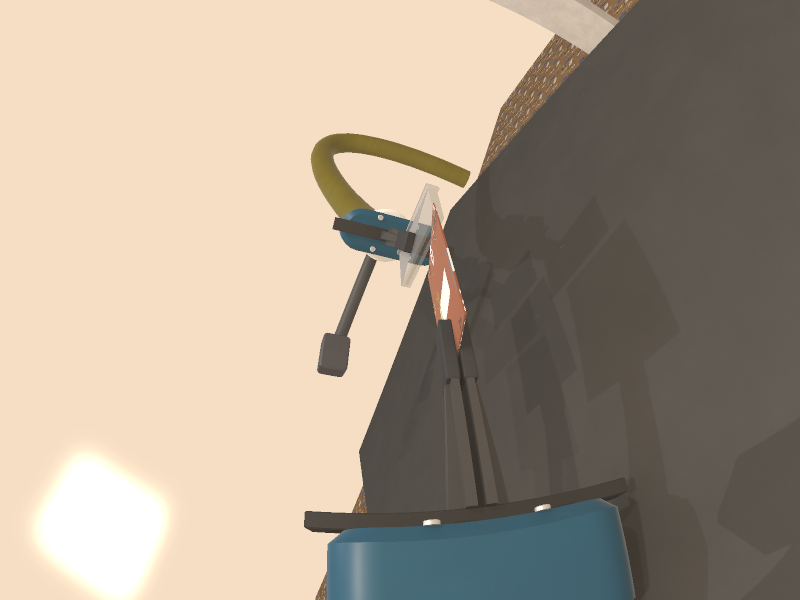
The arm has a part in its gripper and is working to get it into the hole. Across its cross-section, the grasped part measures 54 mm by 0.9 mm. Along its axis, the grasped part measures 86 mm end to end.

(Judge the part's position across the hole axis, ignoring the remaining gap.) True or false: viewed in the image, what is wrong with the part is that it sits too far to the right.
True

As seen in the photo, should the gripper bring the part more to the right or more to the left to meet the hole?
It should bring it more to the left.

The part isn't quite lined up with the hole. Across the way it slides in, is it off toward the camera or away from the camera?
toward

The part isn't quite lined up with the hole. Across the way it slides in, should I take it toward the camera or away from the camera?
away

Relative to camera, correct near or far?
Far

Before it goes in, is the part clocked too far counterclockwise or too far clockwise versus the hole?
counterclockwise

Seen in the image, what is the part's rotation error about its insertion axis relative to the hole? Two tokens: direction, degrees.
anticlockwise 19

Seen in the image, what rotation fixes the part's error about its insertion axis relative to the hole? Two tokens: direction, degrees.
clockwise 19

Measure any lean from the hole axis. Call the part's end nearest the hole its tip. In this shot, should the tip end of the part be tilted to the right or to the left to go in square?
It should be tilted to the right.

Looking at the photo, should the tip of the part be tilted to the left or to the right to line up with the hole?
To the right.

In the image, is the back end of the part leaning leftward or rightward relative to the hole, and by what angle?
Rightward, 2°

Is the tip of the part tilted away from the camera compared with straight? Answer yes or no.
yes

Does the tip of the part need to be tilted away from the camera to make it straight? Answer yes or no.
no
